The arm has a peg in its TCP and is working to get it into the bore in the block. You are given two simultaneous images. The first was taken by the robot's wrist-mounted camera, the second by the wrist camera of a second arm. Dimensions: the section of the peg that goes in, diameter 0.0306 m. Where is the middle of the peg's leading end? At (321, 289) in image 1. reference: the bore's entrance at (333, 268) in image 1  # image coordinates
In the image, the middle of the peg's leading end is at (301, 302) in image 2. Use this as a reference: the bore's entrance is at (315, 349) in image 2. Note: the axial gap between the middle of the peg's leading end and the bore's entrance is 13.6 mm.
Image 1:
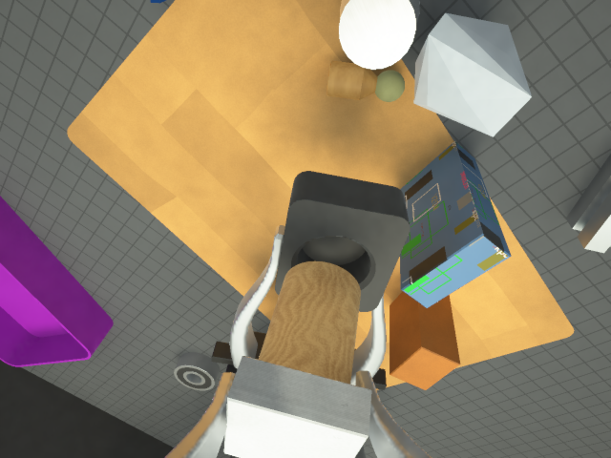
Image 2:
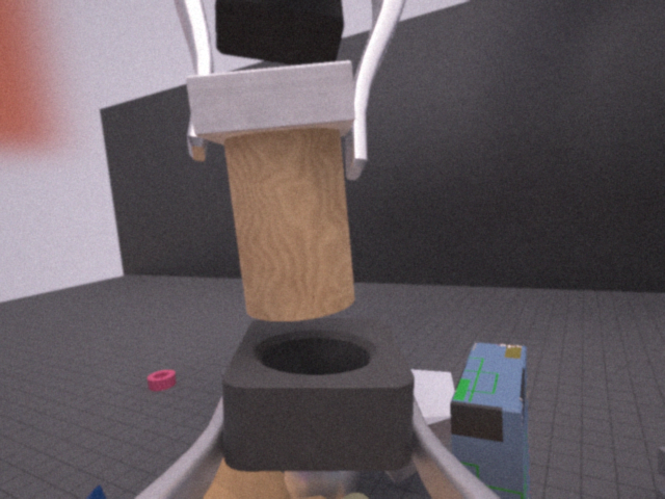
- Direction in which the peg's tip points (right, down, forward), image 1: [0.19, -0.62, 0.76]
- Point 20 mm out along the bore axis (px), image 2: (316, 281)
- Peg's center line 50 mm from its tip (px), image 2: (280, 121)
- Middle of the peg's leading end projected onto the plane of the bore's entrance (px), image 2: (301, 348)
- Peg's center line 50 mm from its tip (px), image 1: (294, 414)
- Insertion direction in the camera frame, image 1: [0.08, -0.62, 0.78]
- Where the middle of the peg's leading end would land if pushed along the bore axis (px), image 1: (323, 265)
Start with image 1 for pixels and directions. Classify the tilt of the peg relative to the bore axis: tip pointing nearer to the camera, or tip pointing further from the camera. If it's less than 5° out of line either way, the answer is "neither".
neither
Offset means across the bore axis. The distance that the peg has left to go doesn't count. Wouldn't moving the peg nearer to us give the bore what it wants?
No
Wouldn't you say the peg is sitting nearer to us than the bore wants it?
Yes
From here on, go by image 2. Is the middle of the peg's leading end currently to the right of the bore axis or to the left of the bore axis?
Left
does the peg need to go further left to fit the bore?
no
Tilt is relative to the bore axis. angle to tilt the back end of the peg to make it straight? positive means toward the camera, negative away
-2°
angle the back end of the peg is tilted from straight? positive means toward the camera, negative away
+2°
